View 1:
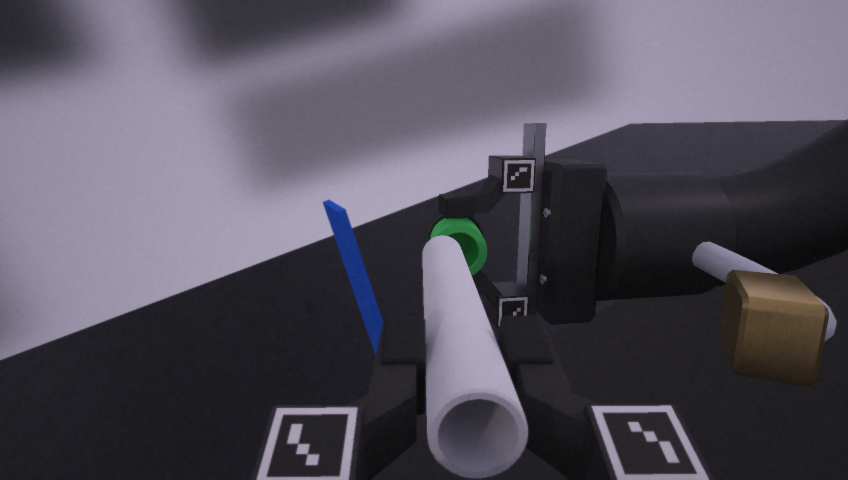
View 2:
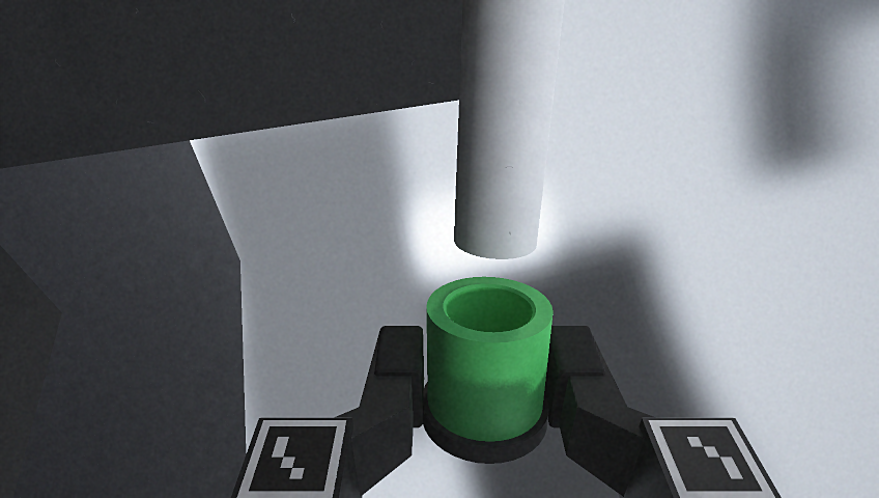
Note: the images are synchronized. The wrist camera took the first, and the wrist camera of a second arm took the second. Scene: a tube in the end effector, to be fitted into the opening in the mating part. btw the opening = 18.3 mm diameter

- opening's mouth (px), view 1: (459, 252)
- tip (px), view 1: (442, 255)
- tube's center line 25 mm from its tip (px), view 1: (445, 269)
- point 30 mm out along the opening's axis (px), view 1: (465, 270)
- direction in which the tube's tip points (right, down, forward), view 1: [-0.01, -0.20, 0.98]
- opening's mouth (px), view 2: (489, 306)
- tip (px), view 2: (494, 241)
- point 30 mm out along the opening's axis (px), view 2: (495, 167)
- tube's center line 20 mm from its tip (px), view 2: (501, 150)
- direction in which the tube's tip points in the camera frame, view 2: [-0.02, 0.91, 0.42]
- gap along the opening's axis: 11 mm
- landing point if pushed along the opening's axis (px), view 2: (492, 286)
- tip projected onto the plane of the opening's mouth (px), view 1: (441, 249)
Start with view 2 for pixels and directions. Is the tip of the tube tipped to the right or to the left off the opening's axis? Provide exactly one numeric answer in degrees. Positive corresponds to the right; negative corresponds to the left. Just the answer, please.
-1
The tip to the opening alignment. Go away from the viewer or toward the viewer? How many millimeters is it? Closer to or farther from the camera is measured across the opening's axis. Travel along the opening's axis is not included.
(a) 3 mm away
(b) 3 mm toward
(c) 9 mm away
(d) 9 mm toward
d
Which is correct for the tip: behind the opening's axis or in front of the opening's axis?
behind
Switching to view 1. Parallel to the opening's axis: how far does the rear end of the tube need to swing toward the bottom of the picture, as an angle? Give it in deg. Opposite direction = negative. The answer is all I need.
1
